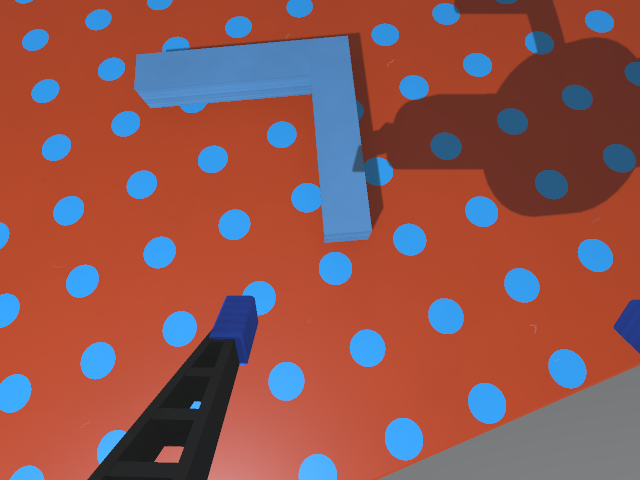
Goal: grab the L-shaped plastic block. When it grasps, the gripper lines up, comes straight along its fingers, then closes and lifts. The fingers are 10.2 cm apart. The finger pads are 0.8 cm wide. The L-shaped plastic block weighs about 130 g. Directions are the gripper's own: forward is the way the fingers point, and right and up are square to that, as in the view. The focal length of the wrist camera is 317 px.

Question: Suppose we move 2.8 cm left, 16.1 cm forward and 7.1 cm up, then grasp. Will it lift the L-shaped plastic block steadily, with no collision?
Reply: No.

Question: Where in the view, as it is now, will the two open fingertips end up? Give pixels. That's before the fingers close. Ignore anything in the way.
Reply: (250, 38) and (418, 35)

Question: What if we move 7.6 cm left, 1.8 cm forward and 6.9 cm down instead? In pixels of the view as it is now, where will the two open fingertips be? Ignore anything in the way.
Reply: (116, 392) and (339, 397)

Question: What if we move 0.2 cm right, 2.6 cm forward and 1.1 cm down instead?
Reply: (279, 283) and (554, 285)

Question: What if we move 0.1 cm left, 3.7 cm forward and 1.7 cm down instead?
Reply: (276, 277) and (526, 279)

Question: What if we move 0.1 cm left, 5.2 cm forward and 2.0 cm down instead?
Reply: (281, 263) and (505, 264)

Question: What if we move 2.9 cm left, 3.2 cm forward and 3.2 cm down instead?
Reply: (212, 310) and (452, 313)
